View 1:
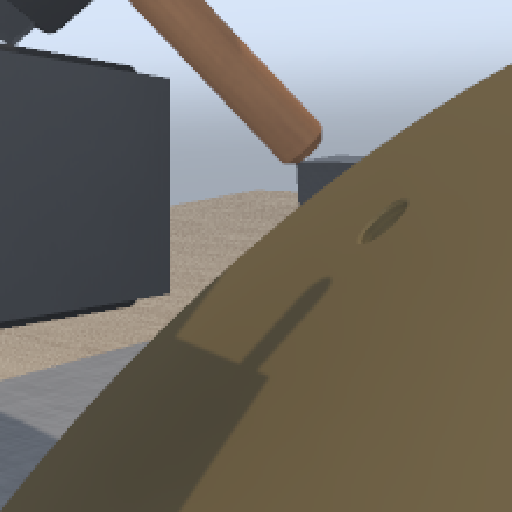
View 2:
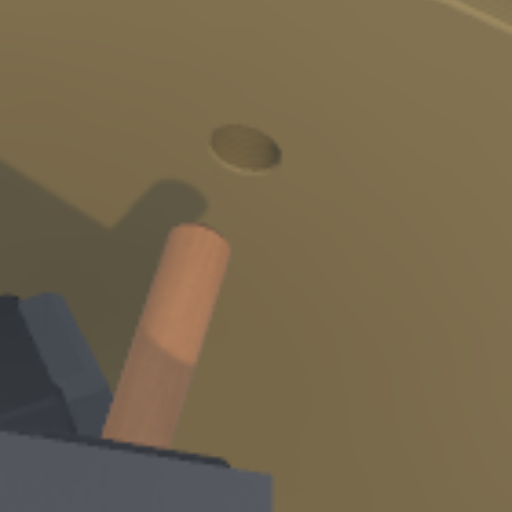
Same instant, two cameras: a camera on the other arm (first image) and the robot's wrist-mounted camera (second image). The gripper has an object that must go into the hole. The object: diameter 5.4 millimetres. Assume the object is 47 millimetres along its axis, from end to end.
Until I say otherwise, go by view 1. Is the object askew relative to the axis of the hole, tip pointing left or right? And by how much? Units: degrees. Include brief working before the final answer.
Tip at (308, 151)
10 mm back along its center line: (239, 78)
If it were straight, that would be at (242, 75)
The difference has a component of 4.0 px left
At about 10.2 px/mm, that's 4.0 / 10.2 = 0.4 mm
Its back end leans asin(0.4 / 10) = 2° that way, so its tip points right
So: 2° right
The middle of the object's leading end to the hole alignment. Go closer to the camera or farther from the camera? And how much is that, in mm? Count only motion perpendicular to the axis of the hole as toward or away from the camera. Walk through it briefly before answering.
View 1: tip at (308, 151), hole at (382, 221)
View 2: tip at (202, 236), hole at (244, 150)
Let g be the gap along the axis, d the offset away from view 1's camera, and s the offset to the right in view 1
s ≈ -1.0 mm
In view 1 it looks 10.1 mm out along the axis: 0.96 g + 0.28 d = 10.1
In view 2 it looks -1.6 mm across the axis (right is positive): -0.72 d + 0.7 s = -1.6
Solving: g = 10.2 mm, d = 1.3 mm
So: 1.3 mm closer
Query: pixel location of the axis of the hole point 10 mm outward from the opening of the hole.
(318, 147)
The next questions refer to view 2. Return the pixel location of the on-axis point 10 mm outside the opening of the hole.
(220, 242)
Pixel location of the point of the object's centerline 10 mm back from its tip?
(171, 332)
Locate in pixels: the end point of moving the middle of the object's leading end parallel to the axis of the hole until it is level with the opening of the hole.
(227, 144)
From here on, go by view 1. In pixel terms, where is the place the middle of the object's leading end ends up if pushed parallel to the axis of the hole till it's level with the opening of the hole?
(373, 225)
